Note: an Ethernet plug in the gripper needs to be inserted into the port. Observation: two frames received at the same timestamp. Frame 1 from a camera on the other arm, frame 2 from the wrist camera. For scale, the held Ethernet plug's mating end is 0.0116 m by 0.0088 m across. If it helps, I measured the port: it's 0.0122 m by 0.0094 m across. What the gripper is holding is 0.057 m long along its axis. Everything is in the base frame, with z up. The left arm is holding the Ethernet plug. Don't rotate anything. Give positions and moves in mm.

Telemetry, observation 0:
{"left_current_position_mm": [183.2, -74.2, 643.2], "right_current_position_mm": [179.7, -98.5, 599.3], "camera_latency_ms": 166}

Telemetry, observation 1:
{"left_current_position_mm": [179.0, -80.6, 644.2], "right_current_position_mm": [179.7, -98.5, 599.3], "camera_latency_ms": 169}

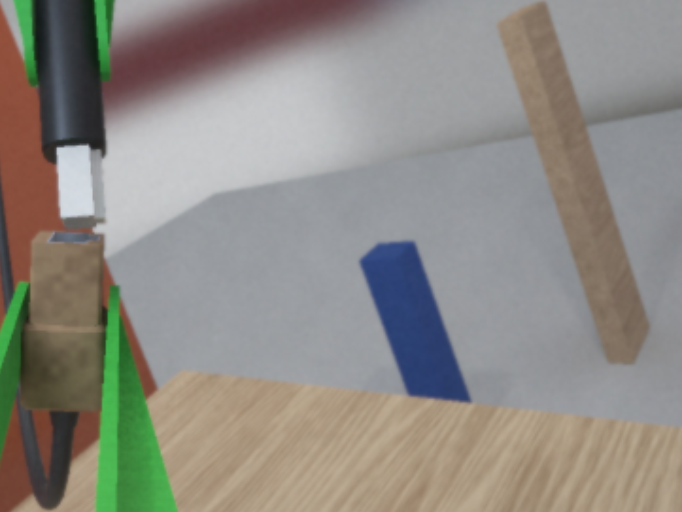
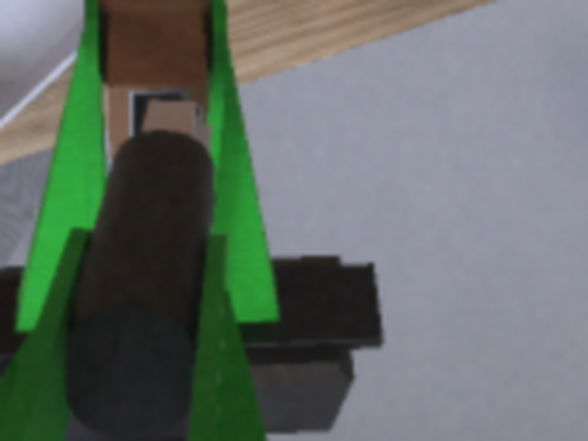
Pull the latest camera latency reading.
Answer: 169 ms
